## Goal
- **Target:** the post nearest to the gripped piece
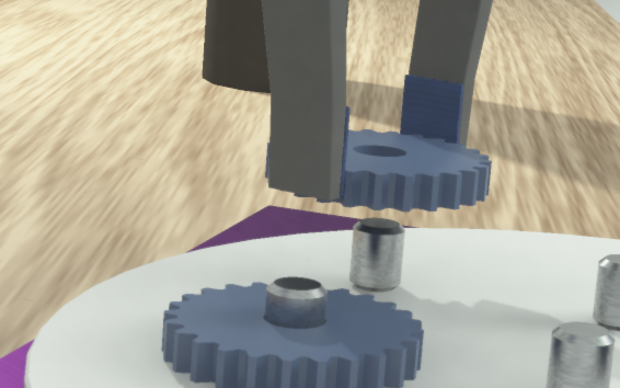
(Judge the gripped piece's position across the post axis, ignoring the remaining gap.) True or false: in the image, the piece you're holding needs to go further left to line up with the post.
False
